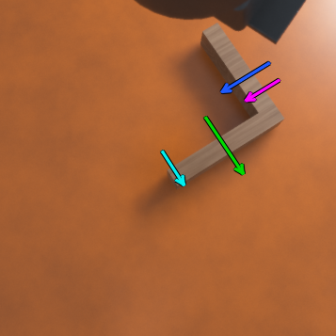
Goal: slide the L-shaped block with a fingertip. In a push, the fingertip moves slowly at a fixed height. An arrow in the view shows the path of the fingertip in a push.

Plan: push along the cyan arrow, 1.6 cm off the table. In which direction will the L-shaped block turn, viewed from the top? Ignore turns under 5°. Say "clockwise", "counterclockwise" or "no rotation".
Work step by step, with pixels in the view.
The push goes from (162, 151) to (183, 184).
In the view, it goes mostly down.
The center of mass is at (229, 113).
The push's line passes left of the center of mass.
Pushing down, left of the center of mass, turns it counterclockwise.
Answer: counterclockwise
